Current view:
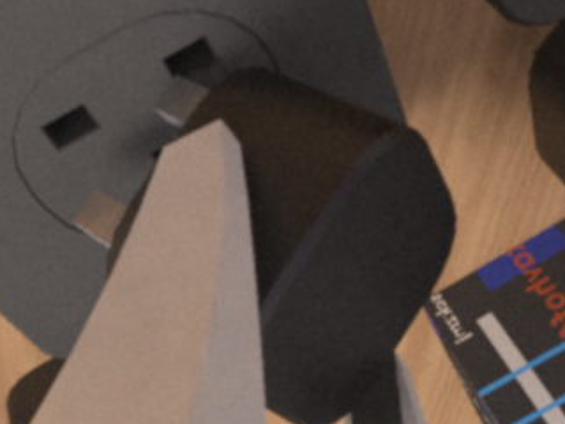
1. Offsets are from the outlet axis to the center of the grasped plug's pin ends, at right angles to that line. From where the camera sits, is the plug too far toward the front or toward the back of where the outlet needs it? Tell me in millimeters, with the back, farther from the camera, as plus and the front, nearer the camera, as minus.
+4.5 mm
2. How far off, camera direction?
4.5 mm too far from the camera.
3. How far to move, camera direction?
4.5 mm toward the camera.
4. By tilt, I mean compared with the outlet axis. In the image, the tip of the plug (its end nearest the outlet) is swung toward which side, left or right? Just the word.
left
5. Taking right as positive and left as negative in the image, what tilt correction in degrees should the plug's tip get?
29°
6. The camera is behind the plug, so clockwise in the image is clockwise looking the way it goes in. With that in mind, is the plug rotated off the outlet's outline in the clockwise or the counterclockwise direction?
It's rotated off in the counterclockwise direction.
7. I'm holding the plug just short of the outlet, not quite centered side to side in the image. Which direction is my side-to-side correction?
Rightward.
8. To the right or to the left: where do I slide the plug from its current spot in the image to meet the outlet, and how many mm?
To the right, 2.7 mm
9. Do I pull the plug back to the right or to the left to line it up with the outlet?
right
